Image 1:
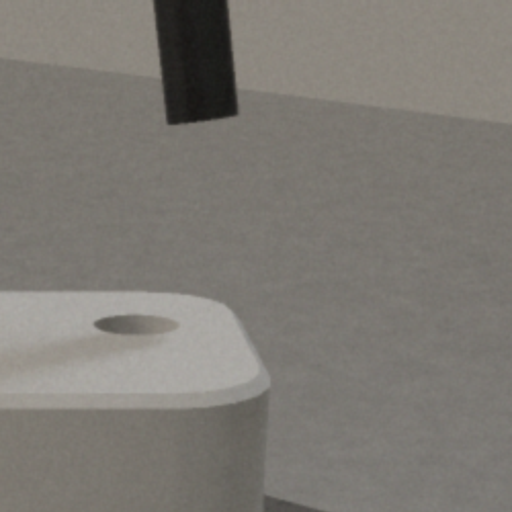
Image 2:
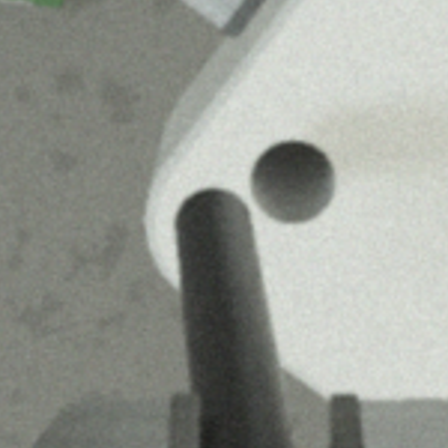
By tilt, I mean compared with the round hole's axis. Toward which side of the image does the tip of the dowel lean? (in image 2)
Left
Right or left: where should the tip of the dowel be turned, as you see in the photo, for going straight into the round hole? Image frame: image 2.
right
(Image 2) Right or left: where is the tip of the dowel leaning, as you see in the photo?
left
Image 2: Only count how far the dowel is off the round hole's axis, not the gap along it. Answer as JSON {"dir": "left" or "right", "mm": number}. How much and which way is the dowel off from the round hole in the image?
{"dir": "left", "mm": 6.0}
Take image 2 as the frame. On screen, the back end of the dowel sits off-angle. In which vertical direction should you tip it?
Up
